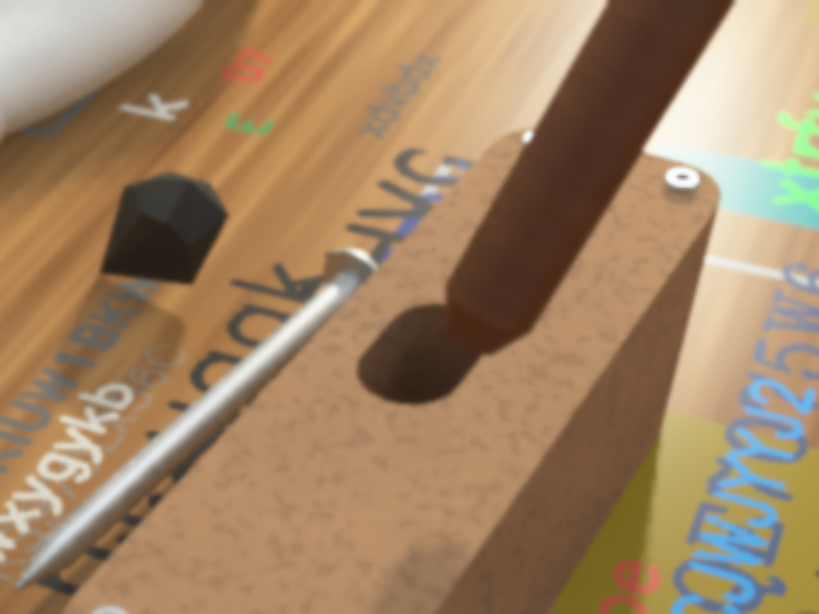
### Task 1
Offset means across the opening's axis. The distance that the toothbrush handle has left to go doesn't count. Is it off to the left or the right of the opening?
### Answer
right
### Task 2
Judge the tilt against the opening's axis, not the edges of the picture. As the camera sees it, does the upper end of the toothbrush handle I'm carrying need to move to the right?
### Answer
No
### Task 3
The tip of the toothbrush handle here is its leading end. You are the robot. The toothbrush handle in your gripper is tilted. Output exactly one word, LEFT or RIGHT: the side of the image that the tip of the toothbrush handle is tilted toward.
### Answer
LEFT
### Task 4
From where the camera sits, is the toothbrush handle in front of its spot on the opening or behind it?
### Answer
in front
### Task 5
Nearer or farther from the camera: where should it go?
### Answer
farther
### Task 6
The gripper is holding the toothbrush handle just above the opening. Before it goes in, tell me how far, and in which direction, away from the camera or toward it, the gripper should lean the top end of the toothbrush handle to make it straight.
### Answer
19 degrees, toward the camera
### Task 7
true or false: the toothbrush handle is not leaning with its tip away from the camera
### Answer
true
